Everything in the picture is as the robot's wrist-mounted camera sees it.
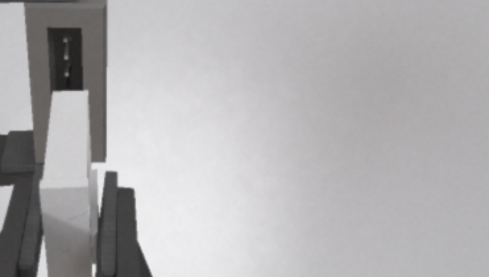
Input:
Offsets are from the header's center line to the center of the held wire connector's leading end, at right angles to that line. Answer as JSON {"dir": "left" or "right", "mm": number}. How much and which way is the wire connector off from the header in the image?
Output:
{"dir": "right", "mm": 2.9}
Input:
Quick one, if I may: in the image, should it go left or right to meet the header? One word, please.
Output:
left
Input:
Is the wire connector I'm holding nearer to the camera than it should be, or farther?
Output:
It's farther than it should be.
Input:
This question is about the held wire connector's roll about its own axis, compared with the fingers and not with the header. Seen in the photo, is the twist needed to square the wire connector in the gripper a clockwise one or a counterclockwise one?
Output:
It's a clockwise twist.
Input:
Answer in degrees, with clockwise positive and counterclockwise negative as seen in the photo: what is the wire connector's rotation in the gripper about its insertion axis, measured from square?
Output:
-7.2°
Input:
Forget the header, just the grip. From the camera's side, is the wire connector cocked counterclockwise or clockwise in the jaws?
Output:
counterclockwise
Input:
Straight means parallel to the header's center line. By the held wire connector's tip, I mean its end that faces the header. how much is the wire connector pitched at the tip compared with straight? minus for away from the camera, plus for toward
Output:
-2.4°
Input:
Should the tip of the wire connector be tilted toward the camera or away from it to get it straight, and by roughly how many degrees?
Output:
Toward the camera, 2.4°
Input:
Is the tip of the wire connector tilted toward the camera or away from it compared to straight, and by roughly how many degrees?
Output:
Away from the camera, 2.4°
